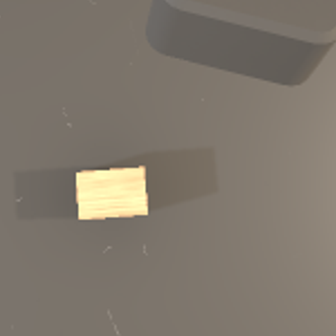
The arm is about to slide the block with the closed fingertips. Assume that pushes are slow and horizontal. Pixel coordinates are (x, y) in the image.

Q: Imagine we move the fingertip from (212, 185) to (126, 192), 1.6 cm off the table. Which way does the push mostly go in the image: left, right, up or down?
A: left

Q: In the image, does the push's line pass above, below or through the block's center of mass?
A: Through it

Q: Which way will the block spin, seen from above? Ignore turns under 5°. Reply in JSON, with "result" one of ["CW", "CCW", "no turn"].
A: {"result": "no turn"}
